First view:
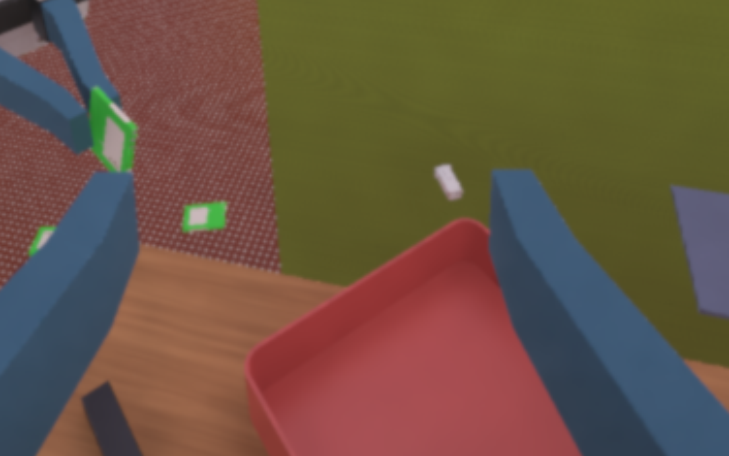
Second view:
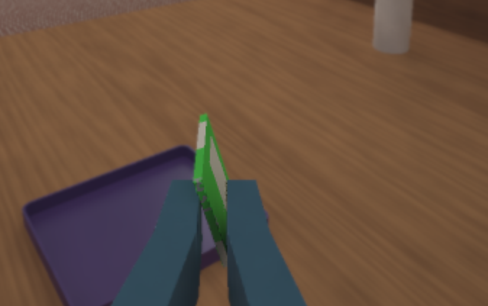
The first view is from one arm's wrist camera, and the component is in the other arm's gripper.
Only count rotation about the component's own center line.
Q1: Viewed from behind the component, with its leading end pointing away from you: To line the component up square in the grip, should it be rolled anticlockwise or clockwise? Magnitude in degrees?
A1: 16 deg clockwise
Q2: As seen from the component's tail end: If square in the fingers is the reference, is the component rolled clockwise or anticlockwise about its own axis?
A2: Anticlockwise
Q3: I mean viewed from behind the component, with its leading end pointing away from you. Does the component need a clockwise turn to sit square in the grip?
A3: Yes
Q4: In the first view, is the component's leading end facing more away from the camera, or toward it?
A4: Toward
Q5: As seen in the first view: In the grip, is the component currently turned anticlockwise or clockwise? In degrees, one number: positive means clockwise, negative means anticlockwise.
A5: 16
